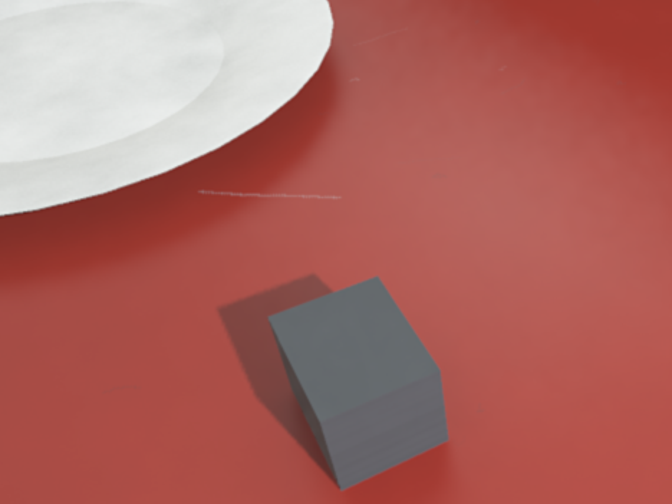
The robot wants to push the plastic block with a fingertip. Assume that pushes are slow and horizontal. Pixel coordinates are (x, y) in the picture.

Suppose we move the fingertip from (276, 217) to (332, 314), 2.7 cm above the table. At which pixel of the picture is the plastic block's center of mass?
(360, 379)

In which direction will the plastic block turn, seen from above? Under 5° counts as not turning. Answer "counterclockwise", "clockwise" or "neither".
neither
